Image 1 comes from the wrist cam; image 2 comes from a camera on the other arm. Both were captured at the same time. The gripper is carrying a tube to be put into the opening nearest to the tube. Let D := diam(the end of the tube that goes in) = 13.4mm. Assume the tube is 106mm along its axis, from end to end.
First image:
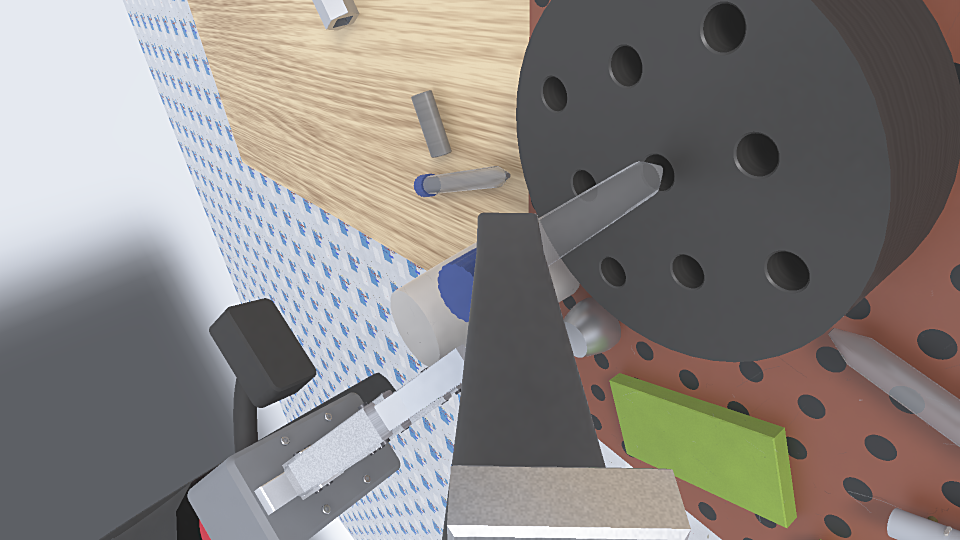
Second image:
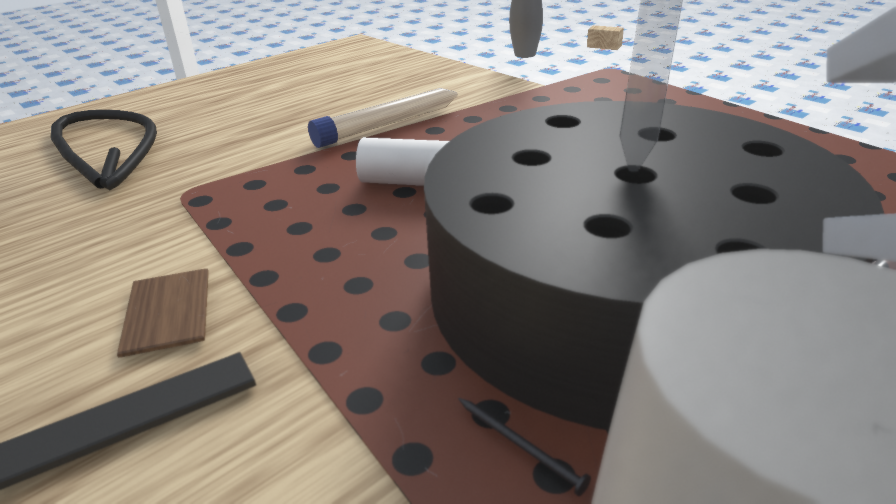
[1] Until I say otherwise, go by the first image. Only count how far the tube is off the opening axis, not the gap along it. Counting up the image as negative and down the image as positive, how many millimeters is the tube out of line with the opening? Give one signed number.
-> -1 mm

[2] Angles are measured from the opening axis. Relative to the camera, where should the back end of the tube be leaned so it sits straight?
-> Away from the camera

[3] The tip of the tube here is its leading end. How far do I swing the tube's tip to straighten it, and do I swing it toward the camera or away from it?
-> 10°, toward the camera

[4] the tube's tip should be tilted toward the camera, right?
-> yes

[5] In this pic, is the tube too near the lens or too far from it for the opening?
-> Too near

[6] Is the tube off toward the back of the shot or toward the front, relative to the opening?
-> Toward the front
